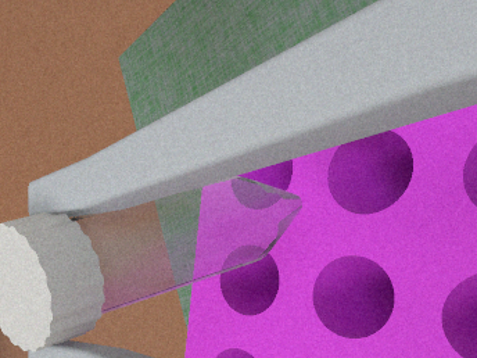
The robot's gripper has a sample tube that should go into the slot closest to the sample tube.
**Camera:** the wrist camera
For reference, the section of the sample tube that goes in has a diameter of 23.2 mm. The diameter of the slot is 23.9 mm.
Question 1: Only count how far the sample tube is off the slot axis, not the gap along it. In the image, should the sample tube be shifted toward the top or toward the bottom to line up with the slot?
Toward the top
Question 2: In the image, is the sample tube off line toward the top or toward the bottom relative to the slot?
Toward the bottom
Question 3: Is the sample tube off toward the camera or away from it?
away
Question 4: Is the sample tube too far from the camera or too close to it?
Too far from the camera, by 3 mm.
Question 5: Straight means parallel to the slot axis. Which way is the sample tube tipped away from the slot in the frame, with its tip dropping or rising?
rising
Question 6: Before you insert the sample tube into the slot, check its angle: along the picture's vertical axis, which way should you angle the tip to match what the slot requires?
Down
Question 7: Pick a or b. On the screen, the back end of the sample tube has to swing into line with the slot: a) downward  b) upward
b
